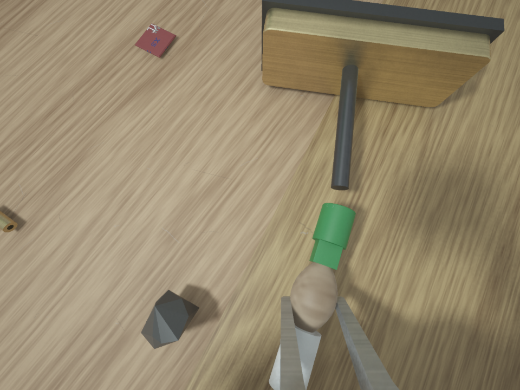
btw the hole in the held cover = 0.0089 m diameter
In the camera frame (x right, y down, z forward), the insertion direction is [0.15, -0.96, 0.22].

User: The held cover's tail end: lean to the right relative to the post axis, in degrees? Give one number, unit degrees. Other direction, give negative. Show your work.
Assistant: Leading end at (339, 208)
50 mm back along its center line: (307, 316)
If it were straight, that would be at (328, 322)
The difference has a component of 22.1 px to the left
At about 2.43 px/mm, that's 22.1 / 2.43 = 9.1 mm
Its tail end leans asin(9.1 / 50) = 10° that way, so its leading end points to the right
Answer: -10
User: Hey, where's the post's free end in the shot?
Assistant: (339, 188)
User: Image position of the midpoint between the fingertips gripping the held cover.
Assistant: (311, 299)
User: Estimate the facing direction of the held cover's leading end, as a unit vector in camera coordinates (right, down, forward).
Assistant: [0.33, -0.92, 0.20]
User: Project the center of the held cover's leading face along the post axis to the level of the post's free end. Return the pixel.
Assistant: (340, 188)
